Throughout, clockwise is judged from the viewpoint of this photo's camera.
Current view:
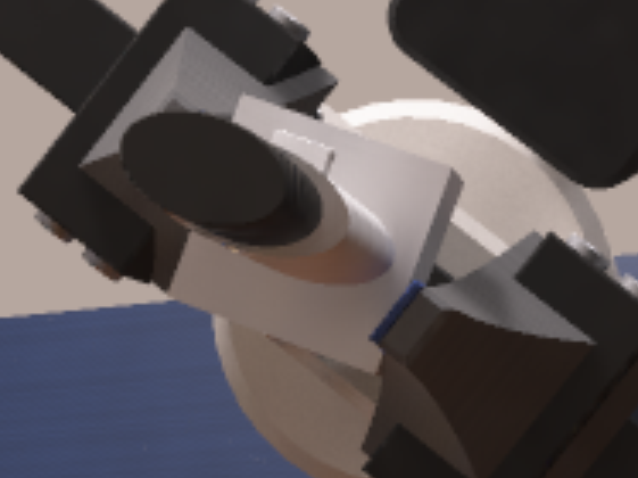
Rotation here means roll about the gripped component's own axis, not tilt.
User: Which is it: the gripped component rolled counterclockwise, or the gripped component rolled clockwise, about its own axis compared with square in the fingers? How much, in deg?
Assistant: counterclockwise, 18 deg
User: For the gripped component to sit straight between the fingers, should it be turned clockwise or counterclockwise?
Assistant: clockwise
